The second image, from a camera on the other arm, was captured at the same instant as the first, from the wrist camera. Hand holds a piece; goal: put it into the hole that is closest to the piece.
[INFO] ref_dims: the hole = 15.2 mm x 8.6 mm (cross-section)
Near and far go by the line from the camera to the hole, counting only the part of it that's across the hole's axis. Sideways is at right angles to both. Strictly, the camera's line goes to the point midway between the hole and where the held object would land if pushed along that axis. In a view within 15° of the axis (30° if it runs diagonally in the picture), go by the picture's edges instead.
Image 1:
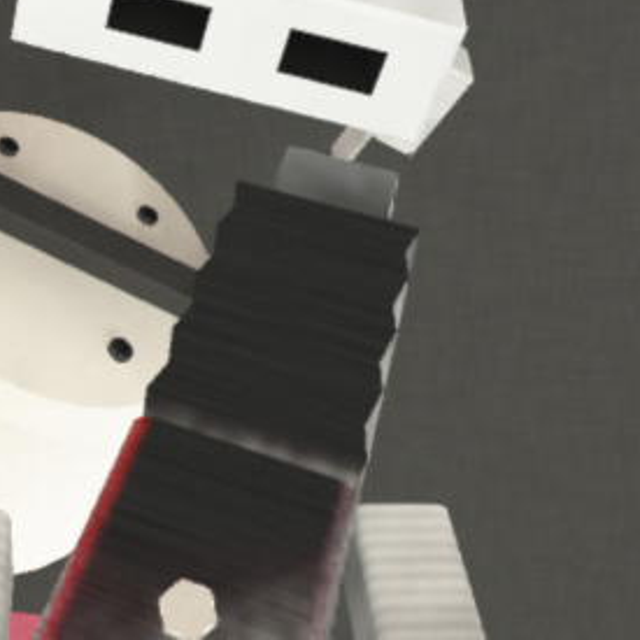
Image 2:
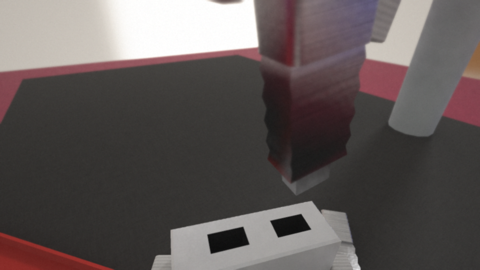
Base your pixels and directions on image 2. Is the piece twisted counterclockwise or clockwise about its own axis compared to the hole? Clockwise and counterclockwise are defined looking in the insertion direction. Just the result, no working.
Counterclockwise
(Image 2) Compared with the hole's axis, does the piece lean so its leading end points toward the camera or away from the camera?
Away
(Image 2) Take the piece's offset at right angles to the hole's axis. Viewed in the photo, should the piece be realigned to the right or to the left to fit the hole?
Left
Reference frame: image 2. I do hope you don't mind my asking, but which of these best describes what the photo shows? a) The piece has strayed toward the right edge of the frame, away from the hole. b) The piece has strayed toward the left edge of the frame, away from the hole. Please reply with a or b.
a
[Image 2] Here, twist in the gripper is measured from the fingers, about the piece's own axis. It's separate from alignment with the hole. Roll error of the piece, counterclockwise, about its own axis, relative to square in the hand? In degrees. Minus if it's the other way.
0.9
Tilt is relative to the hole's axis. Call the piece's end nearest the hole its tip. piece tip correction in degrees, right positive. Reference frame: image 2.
-6.4
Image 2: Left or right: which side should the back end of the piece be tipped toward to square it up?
Right
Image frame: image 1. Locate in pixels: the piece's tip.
(340, 180)
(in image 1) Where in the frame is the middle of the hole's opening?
(331, 62)
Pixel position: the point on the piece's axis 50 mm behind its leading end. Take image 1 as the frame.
(232, 513)
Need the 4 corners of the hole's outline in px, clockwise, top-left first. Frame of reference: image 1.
(290, 27), (389, 52), (371, 96), (275, 72)
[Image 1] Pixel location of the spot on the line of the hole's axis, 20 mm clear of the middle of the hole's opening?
(331, 146)
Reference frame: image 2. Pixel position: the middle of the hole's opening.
(290, 225)
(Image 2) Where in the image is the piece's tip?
(305, 180)
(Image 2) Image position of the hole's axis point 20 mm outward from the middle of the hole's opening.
(297, 189)
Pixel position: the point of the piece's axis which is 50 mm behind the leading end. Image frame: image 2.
(312, 38)
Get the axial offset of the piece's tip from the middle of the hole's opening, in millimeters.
25.3 mm
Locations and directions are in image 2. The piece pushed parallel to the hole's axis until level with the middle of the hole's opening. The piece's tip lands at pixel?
(294, 226)
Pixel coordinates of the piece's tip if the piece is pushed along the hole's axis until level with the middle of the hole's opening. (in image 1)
(339, 70)
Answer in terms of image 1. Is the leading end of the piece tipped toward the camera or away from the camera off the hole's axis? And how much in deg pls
Toward, 1.0°
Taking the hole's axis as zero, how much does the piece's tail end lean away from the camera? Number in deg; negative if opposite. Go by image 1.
1.0
